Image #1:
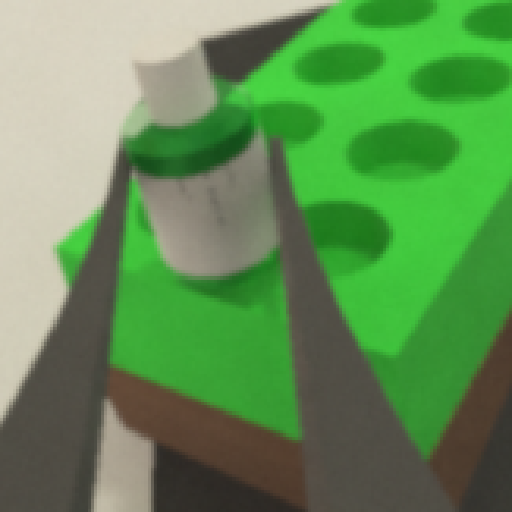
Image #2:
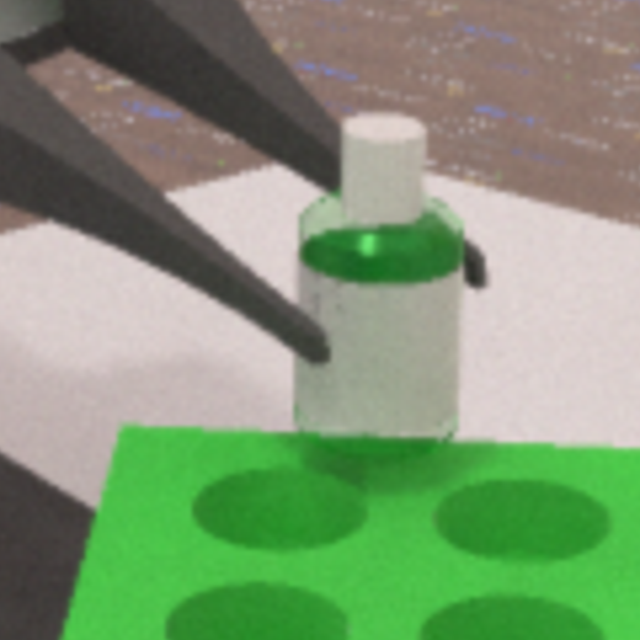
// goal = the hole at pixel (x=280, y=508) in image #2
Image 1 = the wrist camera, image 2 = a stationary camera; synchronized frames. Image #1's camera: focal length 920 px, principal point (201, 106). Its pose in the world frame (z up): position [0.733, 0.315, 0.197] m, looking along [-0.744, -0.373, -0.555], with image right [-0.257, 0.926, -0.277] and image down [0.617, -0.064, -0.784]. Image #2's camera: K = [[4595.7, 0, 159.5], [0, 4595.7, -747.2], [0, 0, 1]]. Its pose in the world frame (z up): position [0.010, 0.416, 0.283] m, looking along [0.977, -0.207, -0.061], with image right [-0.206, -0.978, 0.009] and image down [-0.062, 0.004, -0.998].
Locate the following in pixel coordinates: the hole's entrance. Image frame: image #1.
(327, 237)
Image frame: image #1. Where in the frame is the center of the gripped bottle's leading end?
(228, 253)
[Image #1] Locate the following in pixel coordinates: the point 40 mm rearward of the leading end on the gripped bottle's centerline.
(171, 69)
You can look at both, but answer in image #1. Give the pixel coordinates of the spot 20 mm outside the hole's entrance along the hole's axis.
(312, 149)
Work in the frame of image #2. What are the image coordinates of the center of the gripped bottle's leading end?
(375, 434)
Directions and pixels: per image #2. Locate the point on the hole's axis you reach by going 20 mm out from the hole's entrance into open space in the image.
(280, 373)
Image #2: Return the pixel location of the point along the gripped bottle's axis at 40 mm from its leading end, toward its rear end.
(383, 159)
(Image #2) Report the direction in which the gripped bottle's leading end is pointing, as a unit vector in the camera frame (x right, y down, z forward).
[-0.02, 0.99, 0.15]
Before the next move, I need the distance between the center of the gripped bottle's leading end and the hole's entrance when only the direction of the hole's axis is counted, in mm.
4.2 mm
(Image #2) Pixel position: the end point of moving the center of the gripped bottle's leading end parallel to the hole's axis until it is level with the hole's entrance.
(375, 461)
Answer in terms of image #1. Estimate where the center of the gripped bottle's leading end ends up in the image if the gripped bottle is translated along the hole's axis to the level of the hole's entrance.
(232, 270)
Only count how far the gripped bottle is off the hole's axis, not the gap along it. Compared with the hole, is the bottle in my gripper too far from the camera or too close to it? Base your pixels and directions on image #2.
It's too far from the camera.
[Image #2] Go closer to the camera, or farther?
Closer.
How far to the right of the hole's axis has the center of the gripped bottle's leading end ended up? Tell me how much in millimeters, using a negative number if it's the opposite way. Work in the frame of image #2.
13.1
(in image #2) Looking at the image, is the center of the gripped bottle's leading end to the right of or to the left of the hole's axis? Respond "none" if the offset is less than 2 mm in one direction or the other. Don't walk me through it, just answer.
Right
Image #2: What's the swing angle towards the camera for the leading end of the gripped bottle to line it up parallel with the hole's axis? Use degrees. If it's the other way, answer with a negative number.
-3
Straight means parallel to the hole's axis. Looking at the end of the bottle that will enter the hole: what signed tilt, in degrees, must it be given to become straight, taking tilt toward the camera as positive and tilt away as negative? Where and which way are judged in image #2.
-3°
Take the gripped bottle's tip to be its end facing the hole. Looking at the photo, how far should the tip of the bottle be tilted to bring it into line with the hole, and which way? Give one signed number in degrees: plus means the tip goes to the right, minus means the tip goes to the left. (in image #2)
2°
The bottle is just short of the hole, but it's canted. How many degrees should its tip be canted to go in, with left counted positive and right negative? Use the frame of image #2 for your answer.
-2°
